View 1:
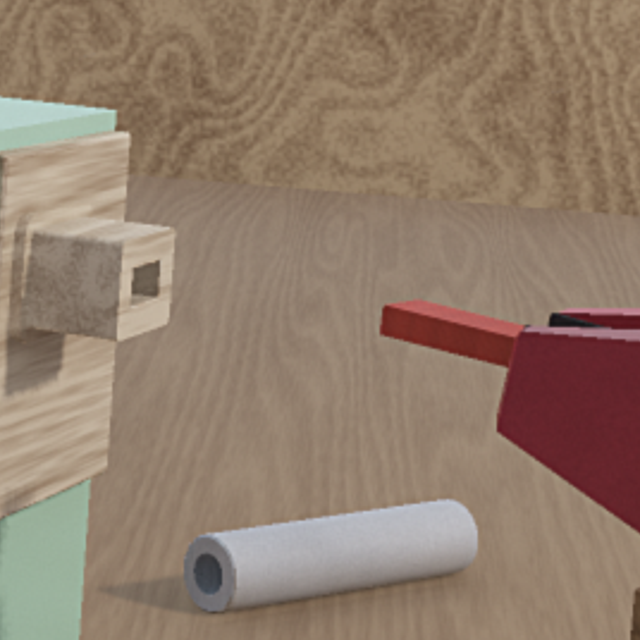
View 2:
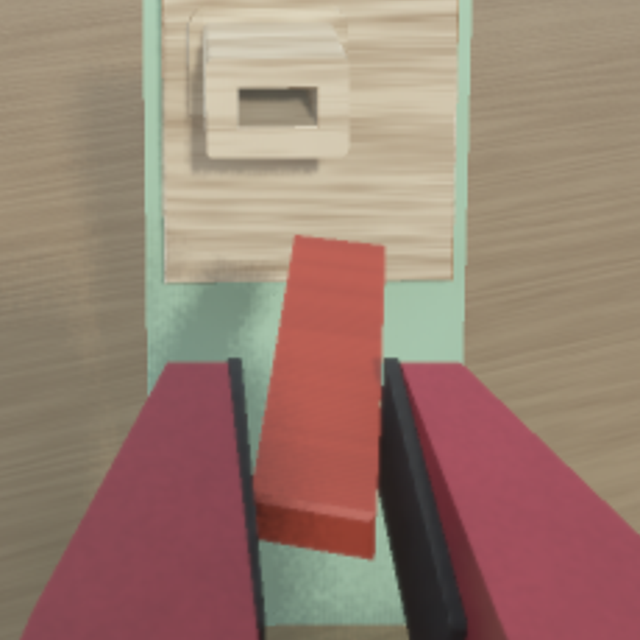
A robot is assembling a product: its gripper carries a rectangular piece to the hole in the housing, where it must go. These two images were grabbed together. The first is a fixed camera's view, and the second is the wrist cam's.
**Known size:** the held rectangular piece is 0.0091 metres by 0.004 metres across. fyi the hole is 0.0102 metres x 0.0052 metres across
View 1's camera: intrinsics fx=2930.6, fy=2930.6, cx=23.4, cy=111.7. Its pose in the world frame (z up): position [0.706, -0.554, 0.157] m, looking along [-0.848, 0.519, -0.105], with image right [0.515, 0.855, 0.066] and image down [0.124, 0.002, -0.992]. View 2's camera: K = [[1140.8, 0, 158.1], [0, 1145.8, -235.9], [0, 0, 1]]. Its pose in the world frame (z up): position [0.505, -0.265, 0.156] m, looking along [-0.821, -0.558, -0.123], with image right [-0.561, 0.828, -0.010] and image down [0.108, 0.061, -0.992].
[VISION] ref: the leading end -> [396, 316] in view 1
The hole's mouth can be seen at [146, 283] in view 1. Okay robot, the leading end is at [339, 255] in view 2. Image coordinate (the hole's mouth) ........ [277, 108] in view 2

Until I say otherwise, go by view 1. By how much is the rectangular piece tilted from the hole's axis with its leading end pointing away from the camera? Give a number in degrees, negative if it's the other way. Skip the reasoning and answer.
+11
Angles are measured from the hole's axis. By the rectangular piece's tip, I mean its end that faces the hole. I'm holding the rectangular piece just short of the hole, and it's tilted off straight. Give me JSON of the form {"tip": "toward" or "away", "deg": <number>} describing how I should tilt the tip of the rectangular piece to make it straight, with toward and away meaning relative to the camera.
{"tip": "toward", "deg": 11}
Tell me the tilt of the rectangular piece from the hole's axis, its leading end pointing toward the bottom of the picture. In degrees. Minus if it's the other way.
-6
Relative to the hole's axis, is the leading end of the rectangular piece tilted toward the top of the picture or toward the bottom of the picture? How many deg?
up, 6°
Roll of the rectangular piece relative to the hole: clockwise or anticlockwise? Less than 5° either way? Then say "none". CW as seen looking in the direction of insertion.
none
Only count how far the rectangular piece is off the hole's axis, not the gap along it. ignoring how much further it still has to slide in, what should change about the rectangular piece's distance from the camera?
make it closer
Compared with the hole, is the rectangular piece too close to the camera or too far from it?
Too far
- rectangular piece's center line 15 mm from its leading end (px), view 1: [497, 341]
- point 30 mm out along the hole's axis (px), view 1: [356, 312]
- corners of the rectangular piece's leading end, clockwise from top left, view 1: [382, 307], [413, 302], [410, 325], [379, 330]
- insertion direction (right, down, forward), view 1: [-0.91, -0.10, 0.41]
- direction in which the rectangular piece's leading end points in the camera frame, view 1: [-0.79, -0.18, 0.59]
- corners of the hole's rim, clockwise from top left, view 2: [238, 89], [317, 88], [316, 127], [238, 127]
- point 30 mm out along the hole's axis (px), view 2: [307, 229]
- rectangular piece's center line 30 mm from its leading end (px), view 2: [315, 493]
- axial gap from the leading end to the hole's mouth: 35 mm
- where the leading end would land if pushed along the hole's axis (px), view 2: [298, 109]
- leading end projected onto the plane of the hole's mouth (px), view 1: [153, 282]
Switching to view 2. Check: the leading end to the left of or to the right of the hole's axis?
right
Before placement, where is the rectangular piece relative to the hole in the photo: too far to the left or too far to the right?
It's too far to the right.
